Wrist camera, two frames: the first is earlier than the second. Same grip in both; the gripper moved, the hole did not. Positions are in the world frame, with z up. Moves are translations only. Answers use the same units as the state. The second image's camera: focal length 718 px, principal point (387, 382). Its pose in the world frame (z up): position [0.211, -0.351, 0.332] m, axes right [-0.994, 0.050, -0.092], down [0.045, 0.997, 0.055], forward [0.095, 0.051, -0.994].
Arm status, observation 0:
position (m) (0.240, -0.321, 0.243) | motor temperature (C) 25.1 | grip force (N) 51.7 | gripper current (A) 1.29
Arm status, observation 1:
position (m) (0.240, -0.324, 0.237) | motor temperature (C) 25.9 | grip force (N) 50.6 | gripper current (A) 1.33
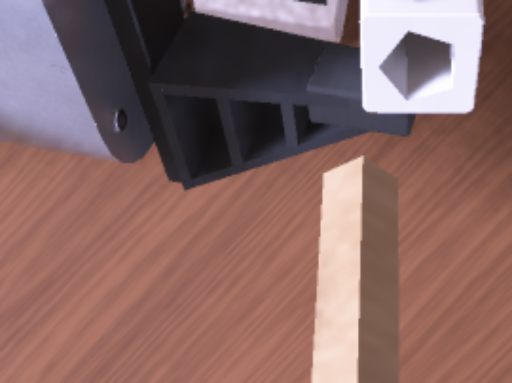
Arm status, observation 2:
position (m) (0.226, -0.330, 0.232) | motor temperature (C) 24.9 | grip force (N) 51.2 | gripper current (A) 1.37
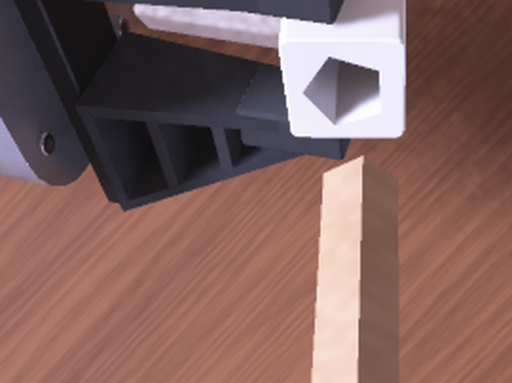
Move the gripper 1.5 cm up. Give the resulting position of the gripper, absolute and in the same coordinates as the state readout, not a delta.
(0.226, -0.330, 0.247)

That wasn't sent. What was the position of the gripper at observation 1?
(0.240, -0.324, 0.237)

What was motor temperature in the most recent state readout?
24.9 C

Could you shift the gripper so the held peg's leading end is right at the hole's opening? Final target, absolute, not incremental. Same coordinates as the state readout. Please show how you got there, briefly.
Now at (0.226, -0.330, 0.232)
Move by (0.003, -0.019, -0.008)
x: 0.226 + 0.003 = 0.229
y: -0.330 - 0.019 = -0.349
z: 0.232 - 0.008 = 0.224
Answer: (0.229, -0.349, 0.224)
